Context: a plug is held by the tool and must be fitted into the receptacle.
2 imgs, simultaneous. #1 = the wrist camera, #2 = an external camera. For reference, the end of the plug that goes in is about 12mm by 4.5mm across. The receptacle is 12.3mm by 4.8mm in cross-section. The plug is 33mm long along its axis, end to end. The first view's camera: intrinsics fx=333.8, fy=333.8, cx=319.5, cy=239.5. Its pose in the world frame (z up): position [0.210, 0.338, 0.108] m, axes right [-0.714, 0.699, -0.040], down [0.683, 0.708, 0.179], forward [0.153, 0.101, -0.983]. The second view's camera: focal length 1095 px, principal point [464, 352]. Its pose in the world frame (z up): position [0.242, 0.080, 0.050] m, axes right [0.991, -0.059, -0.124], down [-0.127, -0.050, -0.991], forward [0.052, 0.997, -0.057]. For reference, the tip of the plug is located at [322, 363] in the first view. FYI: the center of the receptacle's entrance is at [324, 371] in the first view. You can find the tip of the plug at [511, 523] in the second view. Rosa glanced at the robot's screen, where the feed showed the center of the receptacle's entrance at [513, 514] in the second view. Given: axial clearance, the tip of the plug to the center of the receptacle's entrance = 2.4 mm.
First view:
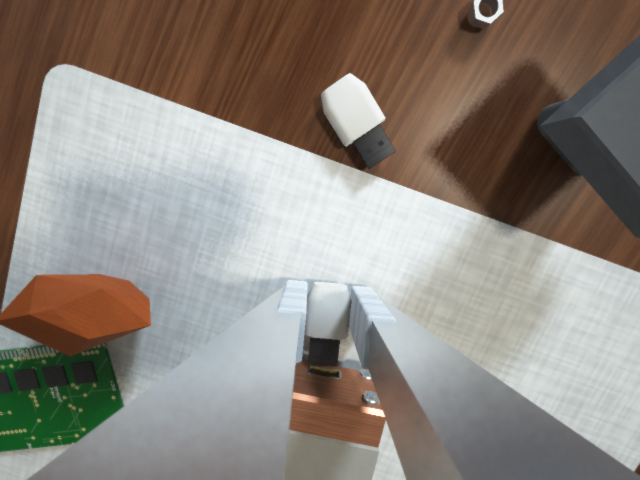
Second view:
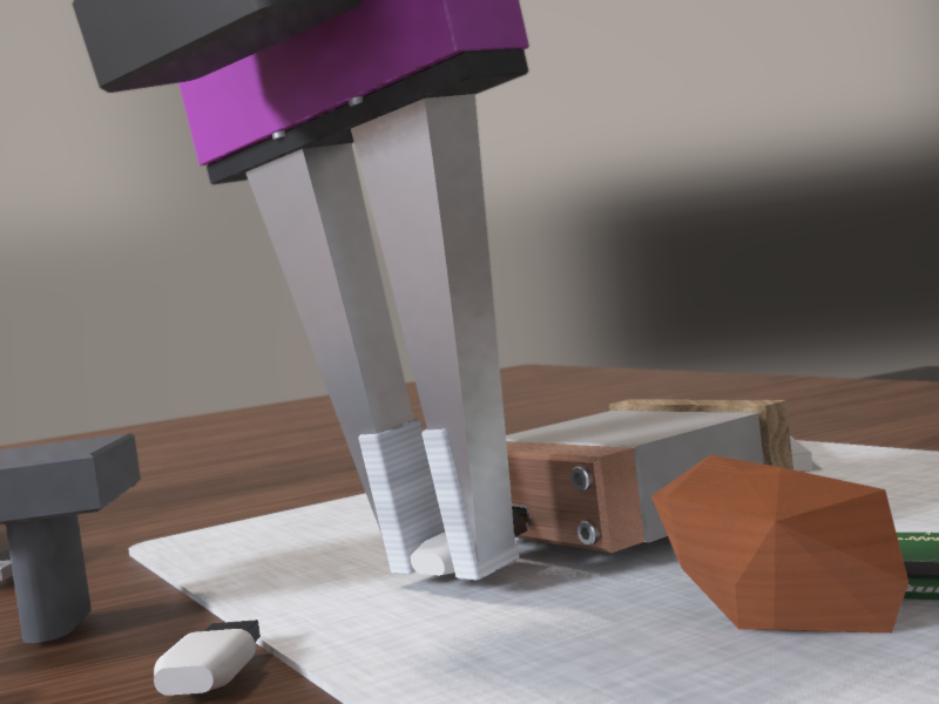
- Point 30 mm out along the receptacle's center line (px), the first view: [339, 303]
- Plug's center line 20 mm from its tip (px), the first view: [327, 316]
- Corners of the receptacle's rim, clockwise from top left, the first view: [310, 365], [339, 371], [339, 378], [309, 372]
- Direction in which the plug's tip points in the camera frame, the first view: [-0.10, 0.99, 0.09]
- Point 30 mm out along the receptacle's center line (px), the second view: [430, 539]
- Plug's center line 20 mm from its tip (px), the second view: [462, 546]
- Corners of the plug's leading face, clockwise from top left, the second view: [495, 515], [524, 515], [528, 531], [498, 530]
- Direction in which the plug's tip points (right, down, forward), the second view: [0.70, -0.22, 0.68]
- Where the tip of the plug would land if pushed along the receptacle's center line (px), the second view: [517, 521]
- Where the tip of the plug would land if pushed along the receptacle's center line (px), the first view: [321, 368]
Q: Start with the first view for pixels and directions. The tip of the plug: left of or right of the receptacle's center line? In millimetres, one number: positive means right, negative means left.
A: -1.6
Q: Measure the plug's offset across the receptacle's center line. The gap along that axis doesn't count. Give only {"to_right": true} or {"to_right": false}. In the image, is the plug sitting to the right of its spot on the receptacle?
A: {"to_right": false}
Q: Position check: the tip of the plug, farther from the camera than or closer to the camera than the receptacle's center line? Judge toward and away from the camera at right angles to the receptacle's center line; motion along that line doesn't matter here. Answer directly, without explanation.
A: Farther
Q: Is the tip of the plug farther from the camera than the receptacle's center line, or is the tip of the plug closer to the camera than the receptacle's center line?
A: Farther
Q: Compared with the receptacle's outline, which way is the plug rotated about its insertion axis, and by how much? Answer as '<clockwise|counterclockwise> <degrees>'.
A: counterclockwise 2.9
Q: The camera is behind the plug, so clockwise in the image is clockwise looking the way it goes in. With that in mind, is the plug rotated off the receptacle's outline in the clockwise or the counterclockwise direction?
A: It's rotated off in the counterclockwise direction.
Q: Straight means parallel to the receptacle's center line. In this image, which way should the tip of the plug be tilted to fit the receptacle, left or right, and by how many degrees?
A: Left, 6.2 degrees
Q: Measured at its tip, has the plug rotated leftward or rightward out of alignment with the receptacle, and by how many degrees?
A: Rightward, 6.2°
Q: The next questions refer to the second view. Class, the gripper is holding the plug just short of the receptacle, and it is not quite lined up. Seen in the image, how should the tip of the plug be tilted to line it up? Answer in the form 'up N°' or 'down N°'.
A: down 6.7°
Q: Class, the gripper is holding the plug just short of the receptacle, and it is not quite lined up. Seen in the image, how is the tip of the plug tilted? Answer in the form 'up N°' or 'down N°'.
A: up 6.7°
